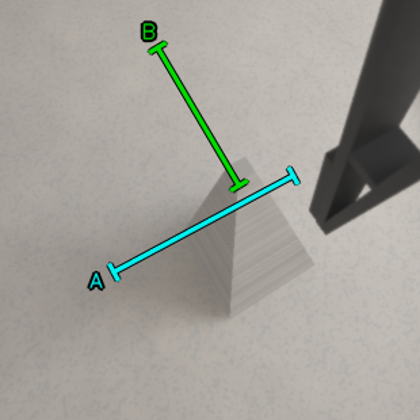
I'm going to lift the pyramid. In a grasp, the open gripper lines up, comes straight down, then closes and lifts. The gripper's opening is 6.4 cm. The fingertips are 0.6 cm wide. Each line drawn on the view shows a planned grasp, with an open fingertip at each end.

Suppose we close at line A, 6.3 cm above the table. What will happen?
It's held firmly, and lifts cleanly.
